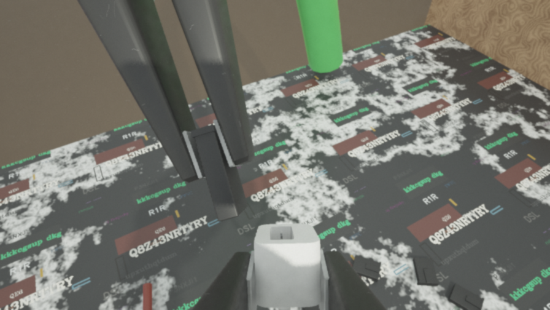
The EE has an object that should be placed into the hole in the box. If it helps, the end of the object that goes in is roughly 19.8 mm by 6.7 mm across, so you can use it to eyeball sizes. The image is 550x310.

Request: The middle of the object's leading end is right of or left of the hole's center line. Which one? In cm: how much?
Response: 1.5 cm left
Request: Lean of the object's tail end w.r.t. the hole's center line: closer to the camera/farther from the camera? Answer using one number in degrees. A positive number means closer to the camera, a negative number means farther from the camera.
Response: -1
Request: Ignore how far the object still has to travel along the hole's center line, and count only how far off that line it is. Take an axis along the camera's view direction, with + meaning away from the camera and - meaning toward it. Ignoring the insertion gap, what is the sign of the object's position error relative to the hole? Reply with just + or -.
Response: +
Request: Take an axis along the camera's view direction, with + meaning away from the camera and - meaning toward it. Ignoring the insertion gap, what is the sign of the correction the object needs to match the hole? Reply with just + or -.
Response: -
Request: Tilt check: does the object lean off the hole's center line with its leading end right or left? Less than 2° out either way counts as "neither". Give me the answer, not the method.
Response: right
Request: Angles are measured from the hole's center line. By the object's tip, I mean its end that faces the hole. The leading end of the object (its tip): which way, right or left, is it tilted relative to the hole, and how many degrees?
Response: Right, 15°
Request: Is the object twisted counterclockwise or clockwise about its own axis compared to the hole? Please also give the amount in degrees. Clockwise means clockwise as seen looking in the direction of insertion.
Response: 4° clockwise
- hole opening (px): (281, 232)
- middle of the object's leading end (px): (234, 213)
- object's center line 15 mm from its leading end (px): (221, 170)
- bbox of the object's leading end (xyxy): [217, 206, 248, 222]
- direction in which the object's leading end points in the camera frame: [0.28, 0.96, -0.03]
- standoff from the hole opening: 0.6 cm
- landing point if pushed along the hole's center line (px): (234, 231)
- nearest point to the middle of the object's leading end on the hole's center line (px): (281, 214)
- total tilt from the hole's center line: 15°
